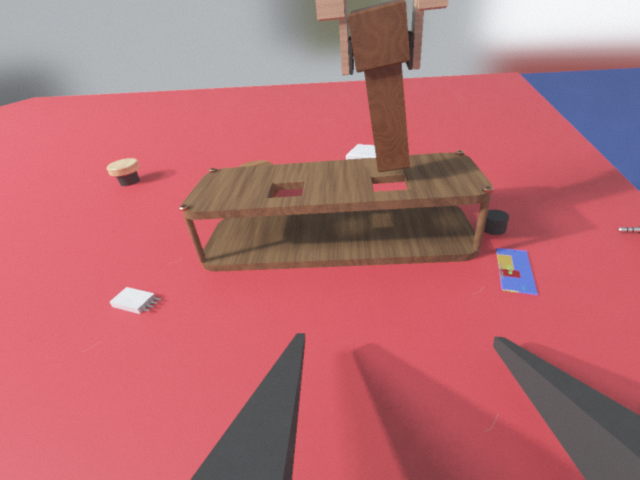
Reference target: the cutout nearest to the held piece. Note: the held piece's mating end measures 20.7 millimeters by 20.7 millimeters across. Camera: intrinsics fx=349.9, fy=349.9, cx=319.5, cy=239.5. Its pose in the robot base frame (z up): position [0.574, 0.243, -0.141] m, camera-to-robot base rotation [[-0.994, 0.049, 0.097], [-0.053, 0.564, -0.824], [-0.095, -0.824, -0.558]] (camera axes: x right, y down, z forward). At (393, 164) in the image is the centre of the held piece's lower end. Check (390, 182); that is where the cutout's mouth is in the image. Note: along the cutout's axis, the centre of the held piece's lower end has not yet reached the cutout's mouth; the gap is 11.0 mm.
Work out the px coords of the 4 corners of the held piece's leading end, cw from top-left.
(379, 161), (405, 157), (408, 167), (379, 172)
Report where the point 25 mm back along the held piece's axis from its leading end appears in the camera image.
(389, 128)
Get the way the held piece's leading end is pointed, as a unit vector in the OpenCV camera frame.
[0.22, 0.81, 0.55]
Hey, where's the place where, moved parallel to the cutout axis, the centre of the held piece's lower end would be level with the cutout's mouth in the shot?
(392, 179)
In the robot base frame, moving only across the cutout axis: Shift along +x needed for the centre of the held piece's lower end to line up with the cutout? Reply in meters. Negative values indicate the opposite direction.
+0.0023
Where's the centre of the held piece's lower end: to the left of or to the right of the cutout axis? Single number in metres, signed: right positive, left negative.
+0.0018
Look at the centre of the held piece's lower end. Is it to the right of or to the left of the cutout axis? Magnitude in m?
0.0018 m right
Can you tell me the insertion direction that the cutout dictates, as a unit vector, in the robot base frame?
[0.00, 0.00, -1.00]
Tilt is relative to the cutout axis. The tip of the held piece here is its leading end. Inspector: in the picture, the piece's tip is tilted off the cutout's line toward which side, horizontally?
Right
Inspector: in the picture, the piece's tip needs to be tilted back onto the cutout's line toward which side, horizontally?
Left
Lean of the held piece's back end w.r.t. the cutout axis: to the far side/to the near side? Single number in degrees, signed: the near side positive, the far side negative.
+2
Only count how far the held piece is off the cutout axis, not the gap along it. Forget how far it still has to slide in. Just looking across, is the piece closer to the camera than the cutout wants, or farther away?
farther away
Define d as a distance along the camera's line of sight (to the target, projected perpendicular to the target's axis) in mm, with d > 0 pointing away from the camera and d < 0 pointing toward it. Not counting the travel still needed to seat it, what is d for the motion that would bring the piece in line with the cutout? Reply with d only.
-4.1
